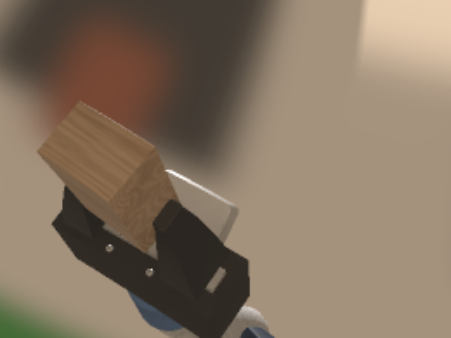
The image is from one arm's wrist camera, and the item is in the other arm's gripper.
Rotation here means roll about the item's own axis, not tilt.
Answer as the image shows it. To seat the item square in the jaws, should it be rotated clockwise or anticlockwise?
Anticlockwise

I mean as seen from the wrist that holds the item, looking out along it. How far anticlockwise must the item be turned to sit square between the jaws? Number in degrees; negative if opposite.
-7

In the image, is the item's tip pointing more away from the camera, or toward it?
Toward

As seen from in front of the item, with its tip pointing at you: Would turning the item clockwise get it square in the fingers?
No
